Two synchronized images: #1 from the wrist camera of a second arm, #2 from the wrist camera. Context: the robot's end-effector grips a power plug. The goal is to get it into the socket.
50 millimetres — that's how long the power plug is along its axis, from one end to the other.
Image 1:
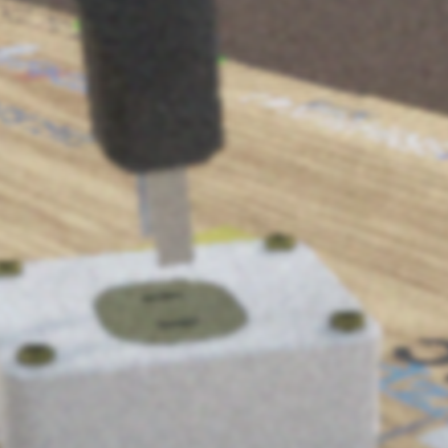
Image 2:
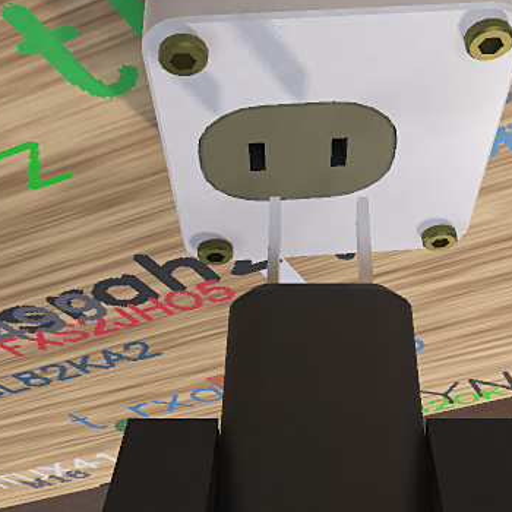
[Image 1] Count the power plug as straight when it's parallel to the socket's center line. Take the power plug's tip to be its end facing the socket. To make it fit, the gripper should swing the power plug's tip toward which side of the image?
Left
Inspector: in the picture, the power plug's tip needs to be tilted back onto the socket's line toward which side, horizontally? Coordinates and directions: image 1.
Left
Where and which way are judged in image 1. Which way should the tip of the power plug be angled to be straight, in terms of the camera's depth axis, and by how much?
Toward the camera, 5°
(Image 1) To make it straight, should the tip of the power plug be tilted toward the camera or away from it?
The tip should be tilted 5° toward the camera.
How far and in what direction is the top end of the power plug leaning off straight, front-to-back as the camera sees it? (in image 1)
5° toward the camera
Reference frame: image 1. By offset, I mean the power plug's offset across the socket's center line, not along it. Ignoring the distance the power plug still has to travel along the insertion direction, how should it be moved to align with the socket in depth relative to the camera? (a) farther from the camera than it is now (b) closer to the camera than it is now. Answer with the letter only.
b
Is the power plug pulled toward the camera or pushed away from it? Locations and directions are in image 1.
pushed
